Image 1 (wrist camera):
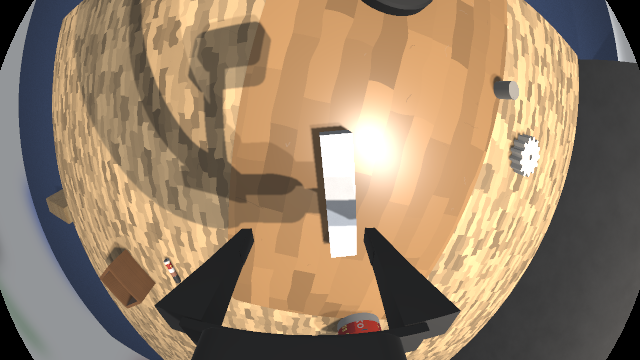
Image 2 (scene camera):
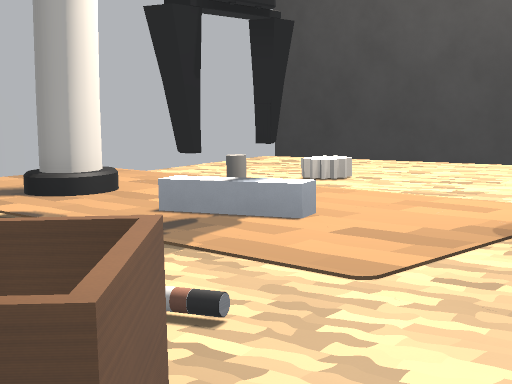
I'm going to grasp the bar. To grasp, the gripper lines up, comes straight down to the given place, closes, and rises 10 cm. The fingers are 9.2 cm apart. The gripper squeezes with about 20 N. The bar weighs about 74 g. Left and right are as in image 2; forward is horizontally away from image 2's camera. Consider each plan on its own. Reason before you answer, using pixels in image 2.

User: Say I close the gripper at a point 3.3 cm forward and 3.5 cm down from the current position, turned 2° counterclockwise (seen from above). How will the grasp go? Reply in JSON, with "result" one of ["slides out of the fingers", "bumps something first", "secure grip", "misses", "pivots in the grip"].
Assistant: Open fingertips: (200, 198) and (262, 184)
Their height above the table: 1.6 cm
Way in: clear.
The fingers overlap it by 0.9 cm from their tips.
Width at the pads: 2.6 cm
Once gripped, the pads press on it head-on.
Weight: about 74 g
Center of mass: (235, 195), 0.1 cm horizontally from the middle of where it's gripped
The pads can hold that.
Answer: {"result": "secure grip"}

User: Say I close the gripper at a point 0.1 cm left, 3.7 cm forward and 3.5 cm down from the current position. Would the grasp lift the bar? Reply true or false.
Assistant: Open fingertips: (198, 197) and (262, 183)
Their height above the table: 1.6 cm
Way in: clear.
The fingers overlap it by 0.9 cm from their tips.
Width at the pads: 2.6 cm
Once gripped, the pads press on it head-on.
Weight: about 74 g
Center of mass: (235, 195), 0.4 cm horizontally from the middle of where it's gripped
The pads can hold that.
Answer: true

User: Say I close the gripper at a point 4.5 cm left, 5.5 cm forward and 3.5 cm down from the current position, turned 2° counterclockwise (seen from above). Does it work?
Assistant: Open fingertips: (141, 195) and (208, 182)
Their height above the table: 1.6 cm
Way in: clear.
The fingers overlap it by 0.9 cm from their tips.
Width at the pads: 2.6 cm
Once gripped, the pads press on it head-on.
Weight: about 74 g
Center of mass: (235, 195), 5.2 cm horizontally from the middle of where it's gripped
The pads can hold that.
Answer: Yes.

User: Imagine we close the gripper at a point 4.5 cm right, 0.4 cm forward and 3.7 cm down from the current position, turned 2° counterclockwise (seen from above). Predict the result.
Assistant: Open fingertips: (262, 205) and (319, 189)
Their height above the table: 1.4 cm
Way in: clear.
The fingers overlap it by 1.1 cm from their tips.
Width at the pads: 2.6 cm
Once gripped, the pads press on it head-on.
Weight: about 74 g
Center of mass: (235, 195), 5.2 cm horizontally from the middle of where it's gripped
The pads can hold that.
Answer: It's held firmly, and lifts cleanly.

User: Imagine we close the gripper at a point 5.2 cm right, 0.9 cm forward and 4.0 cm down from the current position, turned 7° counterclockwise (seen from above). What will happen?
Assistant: Open fingertips: (279, 207) and (323, 191)
Their height above the table: 1.2 cm
Way in: clear.
The fingers overlap it by 1.3 cm from their tips.
Width at the pads: 2.6 cm
Once gripped, the pads press on it head-on.
Weight: about 74 g
Center of mass: (235, 195), 5.7 cm horizontally from the middle of where it's gripped
The pads can hold that.
Answer: It's held firmly, and lifts cleanly.

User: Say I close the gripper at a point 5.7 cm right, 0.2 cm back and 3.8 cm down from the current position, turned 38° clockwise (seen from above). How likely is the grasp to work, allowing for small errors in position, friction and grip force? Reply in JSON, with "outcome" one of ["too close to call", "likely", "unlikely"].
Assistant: Open fingertips: (250, 202) and (366, 193)
Their height above the table: 1.4 cm
Way in: clear.
The fingers overlap it by 1.1 cm from their tips.
They meet a corner or a slope.
That's too steep for friction to hold.
Answer: {"outcome": "unlikely"}

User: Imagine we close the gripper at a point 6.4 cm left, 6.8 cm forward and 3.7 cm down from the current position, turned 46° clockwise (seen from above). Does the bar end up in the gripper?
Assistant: Open fingertips: (97, 192) and (211, 186)
Their height above the table: 1.5 cm
Way in: clear.
The fingers overlap it by 1.1 cm from their tips.
They only catch its edge, so the first finger pushes it aside.
Answer: No

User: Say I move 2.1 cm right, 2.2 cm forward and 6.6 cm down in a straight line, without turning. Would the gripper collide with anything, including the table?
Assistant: Path of the gripper's tip: (230, 147) to (261, 232)
Height above the table: 5.2 cm to -1.5 cm
After 5.7 cm, a finger hits the table at (277, 205).
Answer: Yes
